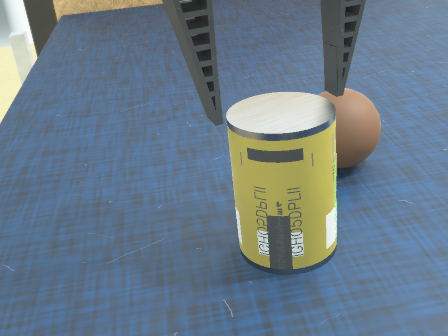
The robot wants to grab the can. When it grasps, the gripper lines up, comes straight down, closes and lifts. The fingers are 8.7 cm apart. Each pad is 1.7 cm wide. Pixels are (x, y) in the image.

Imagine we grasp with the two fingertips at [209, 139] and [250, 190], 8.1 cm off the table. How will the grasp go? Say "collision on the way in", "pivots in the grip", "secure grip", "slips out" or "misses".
slips out
